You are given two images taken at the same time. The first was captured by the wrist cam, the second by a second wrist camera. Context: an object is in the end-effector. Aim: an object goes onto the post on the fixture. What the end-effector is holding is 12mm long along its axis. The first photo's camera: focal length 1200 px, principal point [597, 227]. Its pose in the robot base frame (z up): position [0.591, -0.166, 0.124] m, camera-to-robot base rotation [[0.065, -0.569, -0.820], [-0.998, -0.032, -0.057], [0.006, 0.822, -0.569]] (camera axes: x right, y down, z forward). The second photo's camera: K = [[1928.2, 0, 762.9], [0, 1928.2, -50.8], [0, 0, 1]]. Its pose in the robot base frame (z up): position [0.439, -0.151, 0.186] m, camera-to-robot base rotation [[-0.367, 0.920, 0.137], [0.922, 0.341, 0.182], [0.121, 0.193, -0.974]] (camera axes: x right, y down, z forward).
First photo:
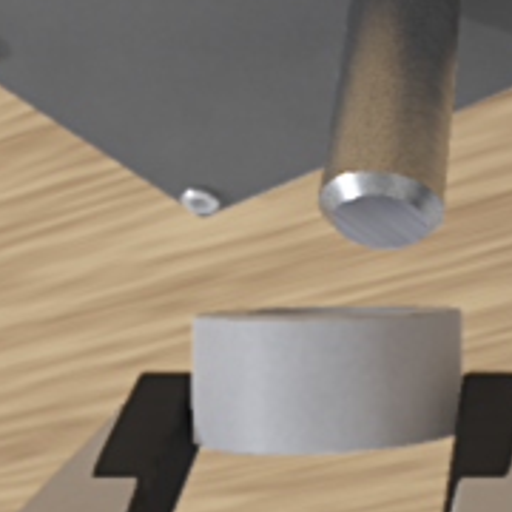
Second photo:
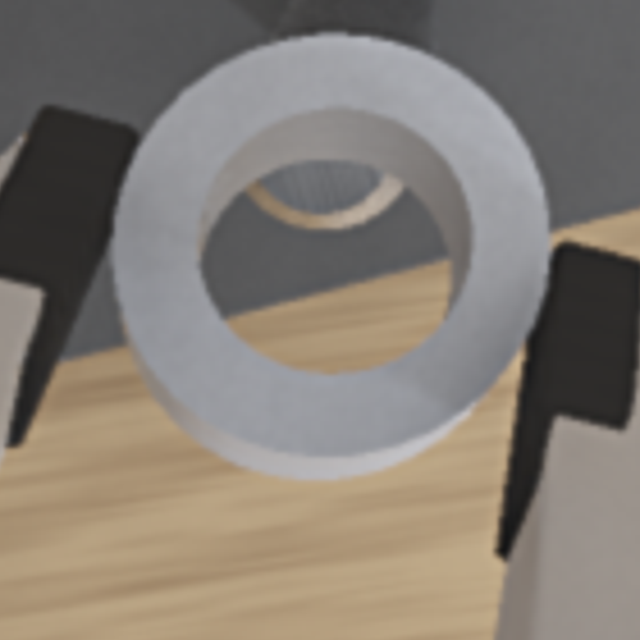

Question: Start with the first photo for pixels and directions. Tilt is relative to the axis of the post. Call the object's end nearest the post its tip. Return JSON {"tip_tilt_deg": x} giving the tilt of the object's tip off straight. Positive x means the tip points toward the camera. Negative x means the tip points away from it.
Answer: {"tip_tilt_deg": 33}
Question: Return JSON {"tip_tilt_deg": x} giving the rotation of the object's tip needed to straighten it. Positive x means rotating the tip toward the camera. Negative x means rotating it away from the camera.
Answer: {"tip_tilt_deg": -33}
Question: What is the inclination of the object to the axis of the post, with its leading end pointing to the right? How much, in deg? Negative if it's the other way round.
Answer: -8
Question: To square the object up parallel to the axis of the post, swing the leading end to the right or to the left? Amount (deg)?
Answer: right, 8°
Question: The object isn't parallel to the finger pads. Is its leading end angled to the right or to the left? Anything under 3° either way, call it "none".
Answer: none
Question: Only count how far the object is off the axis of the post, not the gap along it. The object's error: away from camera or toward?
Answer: Toward the camera.
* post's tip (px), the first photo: [379, 222]
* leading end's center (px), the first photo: [330, 310]
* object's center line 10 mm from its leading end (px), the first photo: [331, 411]
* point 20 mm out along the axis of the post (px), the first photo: [360, 387]
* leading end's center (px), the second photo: [326, 278]
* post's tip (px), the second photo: [321, 147]
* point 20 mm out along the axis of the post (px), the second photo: [288, 241]
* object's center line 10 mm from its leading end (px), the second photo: [335, 245]
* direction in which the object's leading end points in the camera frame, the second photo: [-0.26, 0.36, 0.90]
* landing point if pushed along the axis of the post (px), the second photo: [344, 211]
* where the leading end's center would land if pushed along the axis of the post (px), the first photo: [345, 199]
